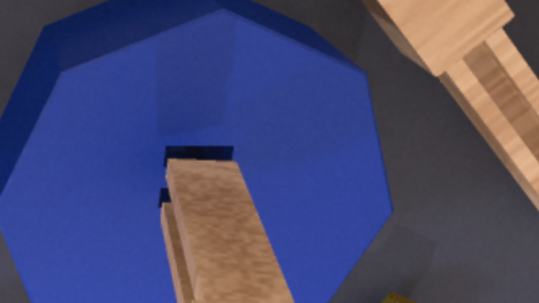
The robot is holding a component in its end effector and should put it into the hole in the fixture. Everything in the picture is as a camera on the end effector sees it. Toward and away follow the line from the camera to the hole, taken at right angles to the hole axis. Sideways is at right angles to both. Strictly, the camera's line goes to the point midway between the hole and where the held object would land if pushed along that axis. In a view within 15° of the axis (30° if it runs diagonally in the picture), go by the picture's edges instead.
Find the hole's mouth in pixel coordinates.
[195, 177]
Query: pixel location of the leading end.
[197, 189]
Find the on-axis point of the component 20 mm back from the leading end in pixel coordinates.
[208, 228]
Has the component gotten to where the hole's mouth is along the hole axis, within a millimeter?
No
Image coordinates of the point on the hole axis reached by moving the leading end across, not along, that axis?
[204, 192]
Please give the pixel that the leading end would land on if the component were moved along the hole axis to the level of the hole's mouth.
[188, 174]
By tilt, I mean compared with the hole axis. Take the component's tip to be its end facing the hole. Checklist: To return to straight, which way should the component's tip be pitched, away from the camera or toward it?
The tip should be pitched 4° toward the camera.
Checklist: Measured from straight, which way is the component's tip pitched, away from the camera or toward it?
The tip is pitched 4° away from the camera.
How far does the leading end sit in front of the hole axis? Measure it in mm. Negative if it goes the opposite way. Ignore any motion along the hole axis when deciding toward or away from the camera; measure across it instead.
+1.5
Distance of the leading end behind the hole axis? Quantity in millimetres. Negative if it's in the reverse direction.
-1.5
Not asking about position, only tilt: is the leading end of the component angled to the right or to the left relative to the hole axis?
Right
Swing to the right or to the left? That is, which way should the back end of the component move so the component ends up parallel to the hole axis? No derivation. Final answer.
Right
